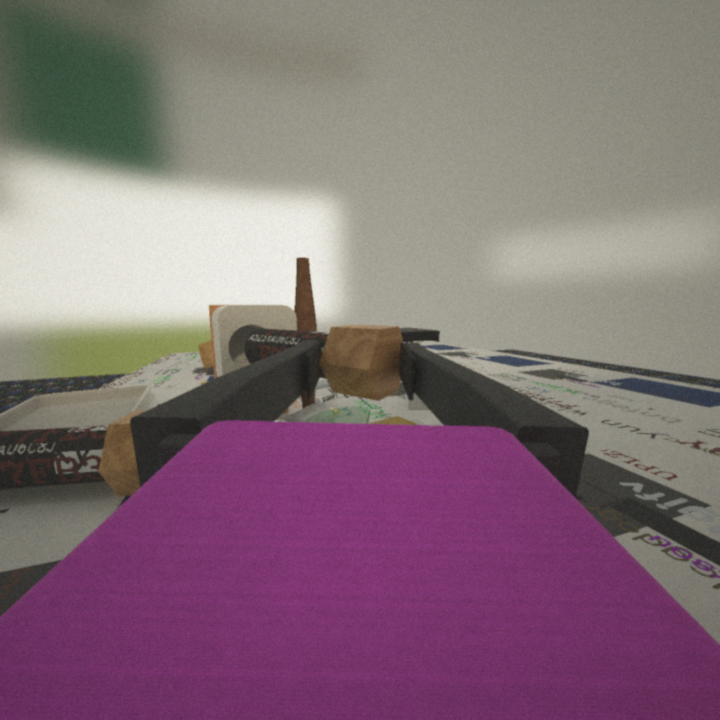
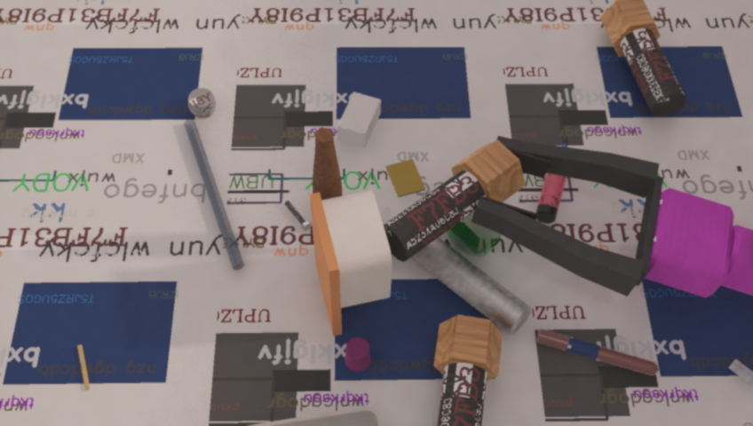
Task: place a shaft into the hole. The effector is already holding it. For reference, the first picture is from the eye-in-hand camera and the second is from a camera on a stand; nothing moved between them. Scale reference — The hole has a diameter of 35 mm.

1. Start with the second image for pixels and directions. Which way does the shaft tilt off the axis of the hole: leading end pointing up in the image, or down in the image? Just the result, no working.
down
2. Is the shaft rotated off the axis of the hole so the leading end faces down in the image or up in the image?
down
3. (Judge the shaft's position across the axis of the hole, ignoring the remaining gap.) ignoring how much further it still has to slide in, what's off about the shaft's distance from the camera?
it's too far
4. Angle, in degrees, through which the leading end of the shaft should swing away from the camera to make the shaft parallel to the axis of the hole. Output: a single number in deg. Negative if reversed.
14
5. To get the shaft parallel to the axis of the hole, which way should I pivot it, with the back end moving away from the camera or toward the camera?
toward
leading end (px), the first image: (261, 348)
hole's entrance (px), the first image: (252, 347)
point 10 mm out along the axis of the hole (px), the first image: (255, 348)
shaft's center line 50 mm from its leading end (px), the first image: (310, 353)
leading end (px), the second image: (393, 243)
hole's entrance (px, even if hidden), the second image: (382, 251)
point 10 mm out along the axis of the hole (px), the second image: (396, 248)
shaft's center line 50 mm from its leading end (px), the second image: (445, 206)
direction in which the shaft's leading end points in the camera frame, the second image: [-0.77, 0.53, -0.37]
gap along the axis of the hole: 9 mm
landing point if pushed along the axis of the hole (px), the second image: (381, 246)
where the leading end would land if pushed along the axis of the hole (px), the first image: (258, 347)
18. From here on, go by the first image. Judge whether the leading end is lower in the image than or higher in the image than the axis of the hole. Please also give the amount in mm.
0 mm
